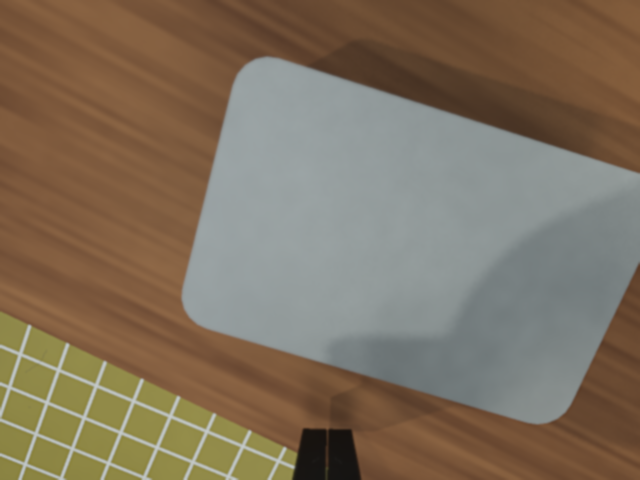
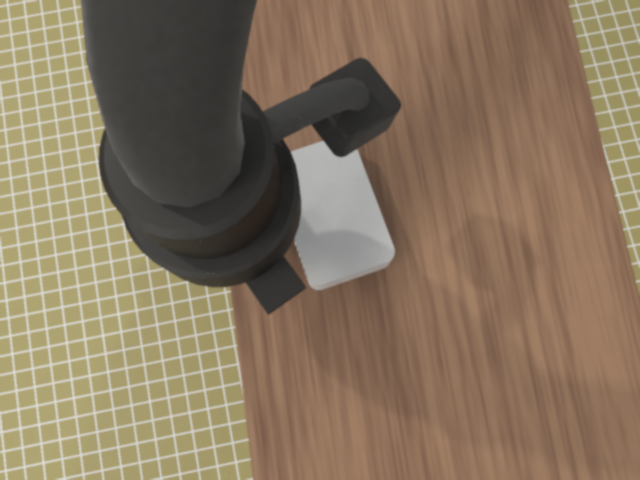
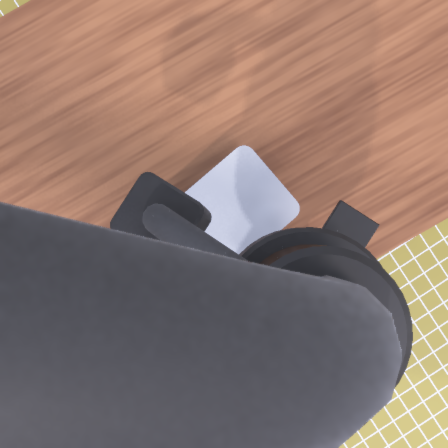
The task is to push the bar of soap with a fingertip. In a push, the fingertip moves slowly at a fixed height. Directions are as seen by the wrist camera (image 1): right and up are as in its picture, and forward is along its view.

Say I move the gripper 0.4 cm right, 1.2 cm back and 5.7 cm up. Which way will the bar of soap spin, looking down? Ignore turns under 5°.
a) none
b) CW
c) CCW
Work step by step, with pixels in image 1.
The push goes from (327, 446) to (345, 234).
In image 1, it goes mostly up.
The center of mass is at (402, 242).
The push's line passes left of the center of mass.
Pushing up, left of the center of mass, turns it clockwise.
Answer: b
